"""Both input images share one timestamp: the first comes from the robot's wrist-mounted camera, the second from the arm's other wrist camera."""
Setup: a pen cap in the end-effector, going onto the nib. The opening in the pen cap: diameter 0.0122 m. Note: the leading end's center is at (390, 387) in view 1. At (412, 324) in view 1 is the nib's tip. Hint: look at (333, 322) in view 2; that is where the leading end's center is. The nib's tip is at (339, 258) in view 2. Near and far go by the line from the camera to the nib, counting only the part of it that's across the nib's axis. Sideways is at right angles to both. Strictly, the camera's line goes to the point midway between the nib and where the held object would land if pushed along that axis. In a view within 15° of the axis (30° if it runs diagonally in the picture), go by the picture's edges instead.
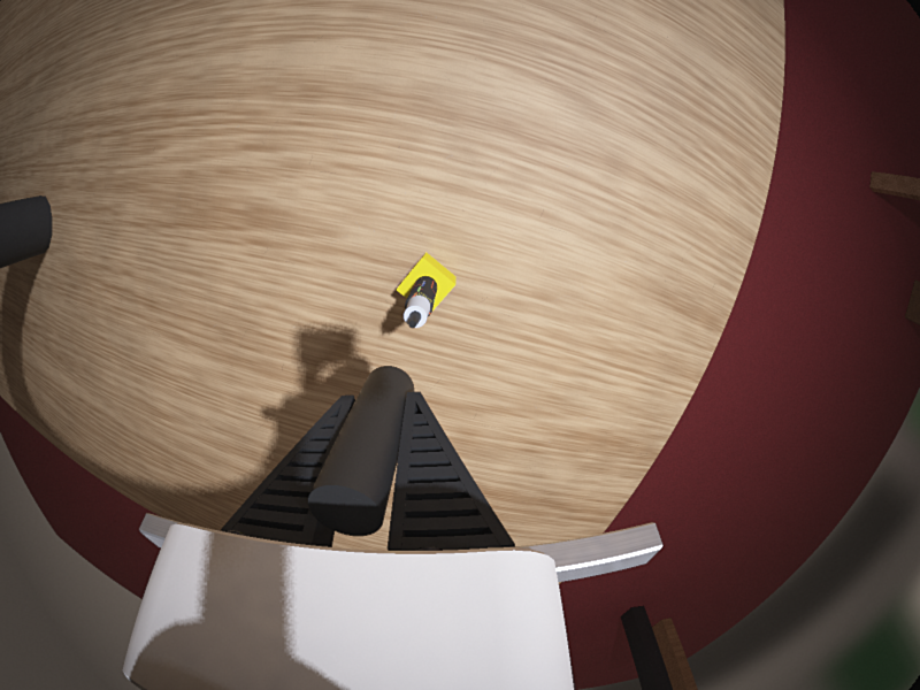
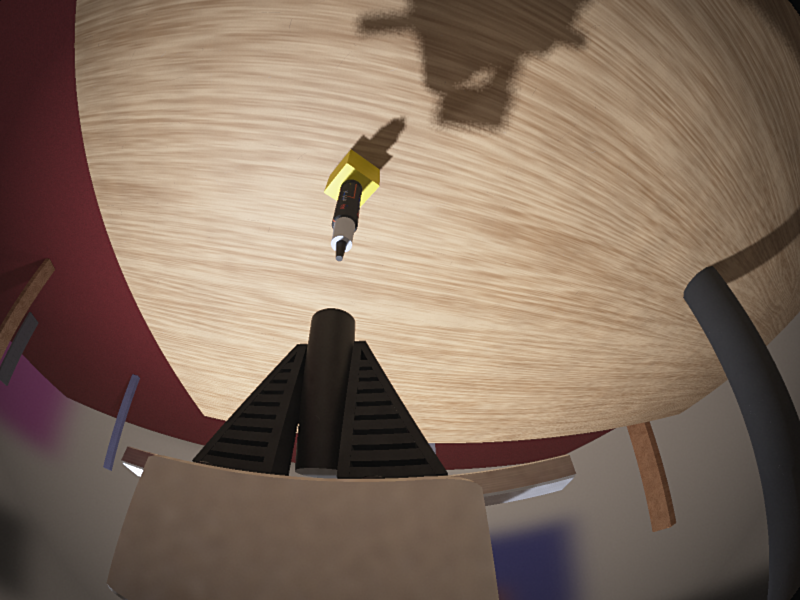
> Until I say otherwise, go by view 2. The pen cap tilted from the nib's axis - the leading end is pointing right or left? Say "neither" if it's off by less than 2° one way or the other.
neither
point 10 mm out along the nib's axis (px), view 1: (409, 333)
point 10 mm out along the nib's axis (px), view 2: (336, 273)
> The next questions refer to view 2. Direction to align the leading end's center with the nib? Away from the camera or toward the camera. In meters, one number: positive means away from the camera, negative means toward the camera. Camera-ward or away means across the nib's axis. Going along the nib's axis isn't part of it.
+0.007
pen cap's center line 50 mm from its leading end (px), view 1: (345, 511)
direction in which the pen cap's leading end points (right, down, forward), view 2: [-0.05, -0.74, 0.67]
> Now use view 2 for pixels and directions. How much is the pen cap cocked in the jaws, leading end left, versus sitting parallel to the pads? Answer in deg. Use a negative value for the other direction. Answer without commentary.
+1
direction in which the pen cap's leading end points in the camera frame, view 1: [0.03, -0.38, 0.92]
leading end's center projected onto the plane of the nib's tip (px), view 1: (406, 339)
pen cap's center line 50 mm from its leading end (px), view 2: (323, 472)
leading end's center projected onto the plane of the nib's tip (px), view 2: (343, 247)
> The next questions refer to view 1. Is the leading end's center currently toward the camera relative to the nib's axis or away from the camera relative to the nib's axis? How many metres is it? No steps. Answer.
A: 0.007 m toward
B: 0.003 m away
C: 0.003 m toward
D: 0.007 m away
D
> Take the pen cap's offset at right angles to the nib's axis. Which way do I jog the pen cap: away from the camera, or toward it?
toward
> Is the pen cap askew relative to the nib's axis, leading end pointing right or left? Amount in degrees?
right, 1°
